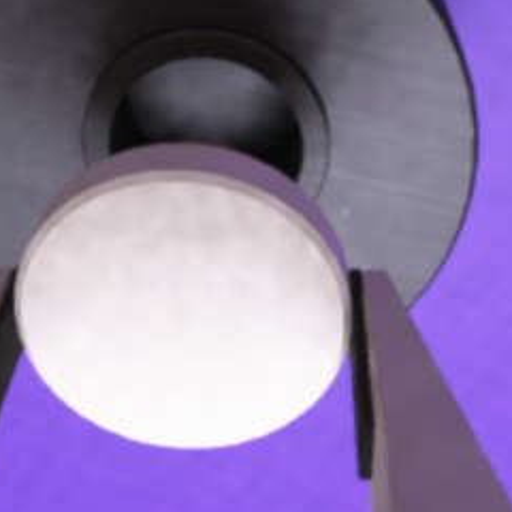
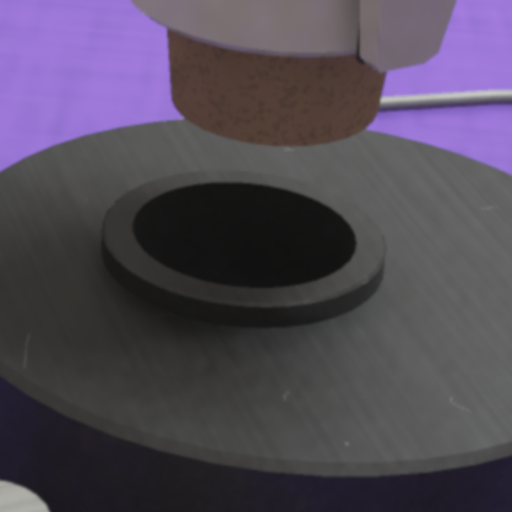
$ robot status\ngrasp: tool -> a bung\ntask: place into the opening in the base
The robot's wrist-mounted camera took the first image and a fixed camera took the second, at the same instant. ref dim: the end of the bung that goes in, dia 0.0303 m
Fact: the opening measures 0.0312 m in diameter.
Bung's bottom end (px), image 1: (199, 229)
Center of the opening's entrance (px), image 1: (206, 151)
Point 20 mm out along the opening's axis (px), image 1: (197, 214)
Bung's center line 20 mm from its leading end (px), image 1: (186, 306)
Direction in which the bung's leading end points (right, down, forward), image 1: [-0.01, -0.55, 0.84]
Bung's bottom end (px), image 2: (274, 99)
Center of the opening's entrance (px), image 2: (244, 232)
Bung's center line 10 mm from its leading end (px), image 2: (280, 30)
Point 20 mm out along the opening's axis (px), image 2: (257, 99)
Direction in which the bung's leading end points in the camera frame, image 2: [-0.05, 0.84, 0.54]
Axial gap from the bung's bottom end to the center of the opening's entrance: 20 mm
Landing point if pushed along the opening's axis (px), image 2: (261, 228)
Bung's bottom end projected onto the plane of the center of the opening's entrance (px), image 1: (207, 166)

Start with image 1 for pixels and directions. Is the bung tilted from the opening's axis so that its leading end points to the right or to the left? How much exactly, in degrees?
Right, 1 degree

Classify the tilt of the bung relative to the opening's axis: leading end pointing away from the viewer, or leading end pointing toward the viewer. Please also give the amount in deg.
Away, 1 degree

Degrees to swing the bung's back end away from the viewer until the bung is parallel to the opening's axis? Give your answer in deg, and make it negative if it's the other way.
+1

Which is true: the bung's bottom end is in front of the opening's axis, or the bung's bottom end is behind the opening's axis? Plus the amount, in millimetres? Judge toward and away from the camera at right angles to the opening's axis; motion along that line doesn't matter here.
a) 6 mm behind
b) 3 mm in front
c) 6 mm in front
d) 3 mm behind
d

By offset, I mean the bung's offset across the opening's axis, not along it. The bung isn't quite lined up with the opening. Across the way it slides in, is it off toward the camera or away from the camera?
away

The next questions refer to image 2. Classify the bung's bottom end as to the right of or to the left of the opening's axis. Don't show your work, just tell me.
Right

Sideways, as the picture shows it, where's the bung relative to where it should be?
Too far right
